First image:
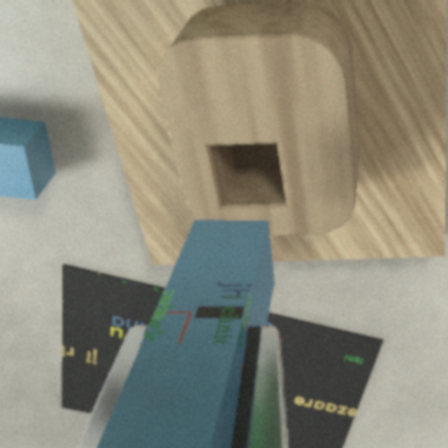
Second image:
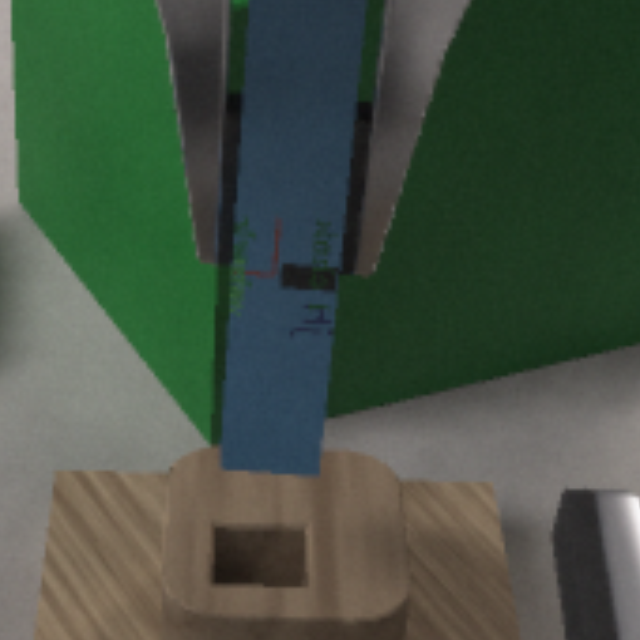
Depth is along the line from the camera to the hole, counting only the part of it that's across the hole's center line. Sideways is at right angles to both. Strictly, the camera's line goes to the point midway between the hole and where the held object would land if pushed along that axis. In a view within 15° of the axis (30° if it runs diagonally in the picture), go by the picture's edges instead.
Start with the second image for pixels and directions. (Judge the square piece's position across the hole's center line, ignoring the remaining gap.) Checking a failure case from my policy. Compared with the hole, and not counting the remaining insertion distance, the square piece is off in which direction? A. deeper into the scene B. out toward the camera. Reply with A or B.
B
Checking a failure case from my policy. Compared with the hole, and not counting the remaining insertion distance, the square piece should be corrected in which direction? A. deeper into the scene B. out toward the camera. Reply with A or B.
A
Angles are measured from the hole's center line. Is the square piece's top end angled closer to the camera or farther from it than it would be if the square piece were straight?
It's angled farther from the camera.
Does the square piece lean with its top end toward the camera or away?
away
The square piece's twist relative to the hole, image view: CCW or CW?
CW
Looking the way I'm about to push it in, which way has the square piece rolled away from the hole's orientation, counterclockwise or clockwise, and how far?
Clockwise, 3.0°.
